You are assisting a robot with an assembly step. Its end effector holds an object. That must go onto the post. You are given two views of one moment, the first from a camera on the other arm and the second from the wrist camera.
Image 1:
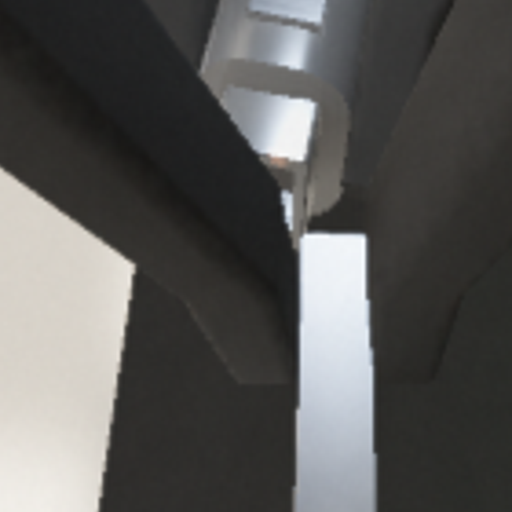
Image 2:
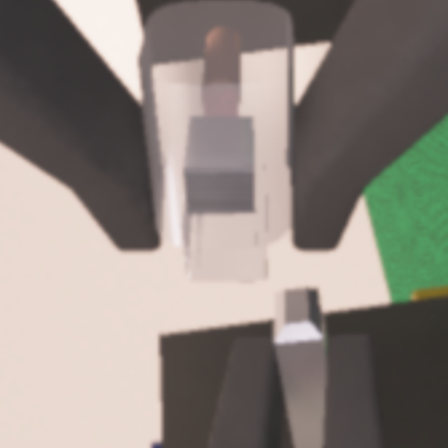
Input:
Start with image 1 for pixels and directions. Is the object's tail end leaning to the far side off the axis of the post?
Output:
no
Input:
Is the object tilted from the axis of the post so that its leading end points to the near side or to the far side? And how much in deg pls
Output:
4° to the far side
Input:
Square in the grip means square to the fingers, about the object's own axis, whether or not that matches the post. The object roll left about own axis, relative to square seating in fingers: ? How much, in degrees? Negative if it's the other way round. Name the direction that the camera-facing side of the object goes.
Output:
-1
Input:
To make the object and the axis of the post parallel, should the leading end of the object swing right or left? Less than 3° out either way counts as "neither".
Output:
right
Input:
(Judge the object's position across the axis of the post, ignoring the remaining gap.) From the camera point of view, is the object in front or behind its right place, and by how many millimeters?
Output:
Behind, 2.7 mm
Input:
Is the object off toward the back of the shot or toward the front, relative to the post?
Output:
Toward the back
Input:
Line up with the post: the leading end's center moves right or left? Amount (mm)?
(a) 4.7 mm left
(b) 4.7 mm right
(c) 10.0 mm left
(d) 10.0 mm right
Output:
d
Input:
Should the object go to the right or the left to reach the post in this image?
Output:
The right
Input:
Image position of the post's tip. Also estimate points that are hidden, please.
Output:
[332, 260]
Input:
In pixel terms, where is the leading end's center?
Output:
[258, 202]
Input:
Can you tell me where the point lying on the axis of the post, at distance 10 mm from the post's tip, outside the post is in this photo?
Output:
[333, 202]
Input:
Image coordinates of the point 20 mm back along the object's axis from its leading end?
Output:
[283, 93]
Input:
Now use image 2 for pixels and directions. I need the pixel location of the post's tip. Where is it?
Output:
[296, 305]
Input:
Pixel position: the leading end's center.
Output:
[228, 246]
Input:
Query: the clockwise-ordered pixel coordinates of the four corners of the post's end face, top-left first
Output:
[284, 289], [307, 286], [309, 322], [284, 325]
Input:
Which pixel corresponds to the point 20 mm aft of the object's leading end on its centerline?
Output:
[222, 140]
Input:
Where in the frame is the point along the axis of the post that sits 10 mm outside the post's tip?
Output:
[288, 257]
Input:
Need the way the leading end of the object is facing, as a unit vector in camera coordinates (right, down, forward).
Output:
[0.00, 0.77, 0.64]
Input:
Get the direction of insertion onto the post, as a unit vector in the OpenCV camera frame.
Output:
[0.15, 0.80, 0.58]
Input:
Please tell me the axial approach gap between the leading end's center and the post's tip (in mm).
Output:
11.7
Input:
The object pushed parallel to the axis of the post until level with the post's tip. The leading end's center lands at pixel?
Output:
[240, 302]
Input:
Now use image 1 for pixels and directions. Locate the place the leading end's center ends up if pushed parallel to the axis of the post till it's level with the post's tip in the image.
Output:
[254, 270]
